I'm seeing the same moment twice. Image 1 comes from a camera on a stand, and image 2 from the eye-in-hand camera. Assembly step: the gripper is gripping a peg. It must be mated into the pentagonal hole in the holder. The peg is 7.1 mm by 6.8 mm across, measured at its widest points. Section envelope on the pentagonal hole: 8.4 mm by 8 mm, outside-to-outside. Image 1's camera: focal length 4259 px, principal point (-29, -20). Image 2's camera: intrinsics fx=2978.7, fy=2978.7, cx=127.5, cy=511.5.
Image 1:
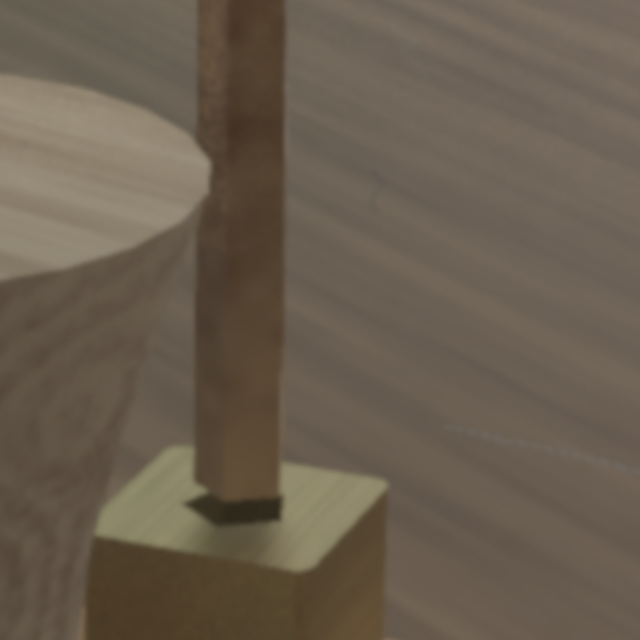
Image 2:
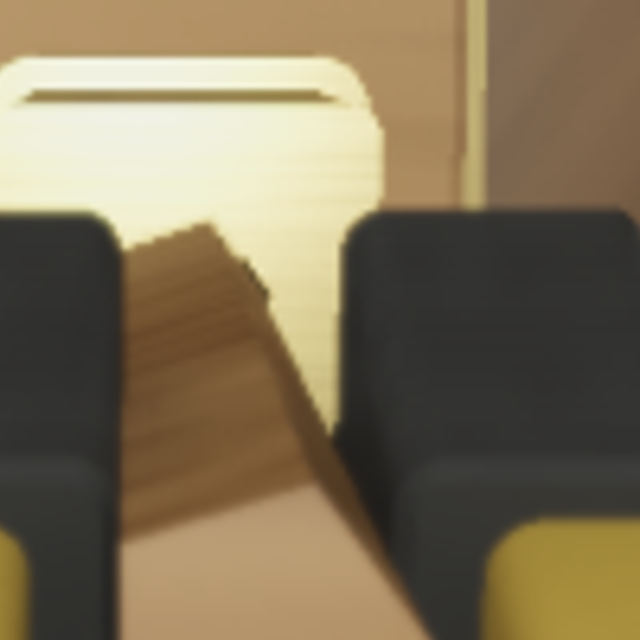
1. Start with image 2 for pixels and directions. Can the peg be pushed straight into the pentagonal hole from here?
Yes. It's lined up and straight, so push it straight in.
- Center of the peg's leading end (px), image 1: (241, 483)
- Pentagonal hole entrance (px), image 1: (237, 506)
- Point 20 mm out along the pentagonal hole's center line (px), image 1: (240, 264)
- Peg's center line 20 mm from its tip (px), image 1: (244, 241)
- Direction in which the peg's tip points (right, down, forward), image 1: [0.01, 0.96, 0.28]
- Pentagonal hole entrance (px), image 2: (185, 295)
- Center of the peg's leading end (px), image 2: (186, 292)
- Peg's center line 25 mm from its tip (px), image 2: (198, 348)
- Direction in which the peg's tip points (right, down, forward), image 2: [0.00, -0.17, 0.99]
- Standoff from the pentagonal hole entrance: 1.9 mm
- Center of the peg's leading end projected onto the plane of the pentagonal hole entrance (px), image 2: (185, 288)
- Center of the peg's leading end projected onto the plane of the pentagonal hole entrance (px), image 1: (241, 506)
